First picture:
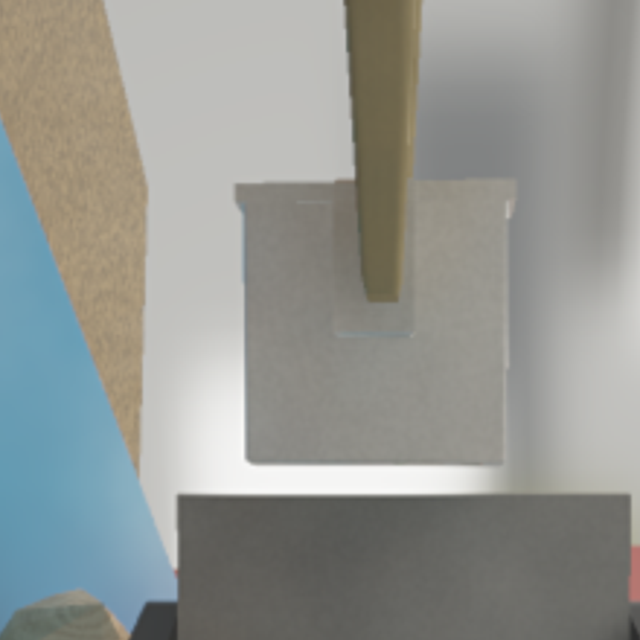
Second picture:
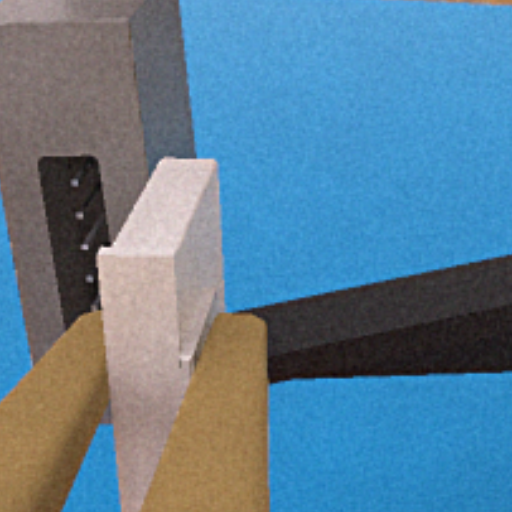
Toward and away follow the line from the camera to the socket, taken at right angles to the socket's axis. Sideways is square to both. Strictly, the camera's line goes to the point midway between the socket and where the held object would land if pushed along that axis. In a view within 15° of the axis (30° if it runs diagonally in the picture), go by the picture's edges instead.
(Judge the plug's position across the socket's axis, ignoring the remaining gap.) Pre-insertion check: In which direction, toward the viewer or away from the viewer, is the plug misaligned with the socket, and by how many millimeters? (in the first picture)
Toward the viewer, 14.3 mm

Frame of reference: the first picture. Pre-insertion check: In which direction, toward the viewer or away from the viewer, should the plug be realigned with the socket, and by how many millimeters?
Away from the viewer, 14.3 mm

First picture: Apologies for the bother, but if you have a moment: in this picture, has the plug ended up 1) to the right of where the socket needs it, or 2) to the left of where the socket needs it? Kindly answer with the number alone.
1

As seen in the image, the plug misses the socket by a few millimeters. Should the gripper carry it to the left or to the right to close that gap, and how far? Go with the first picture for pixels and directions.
To the left, 0.7 mm
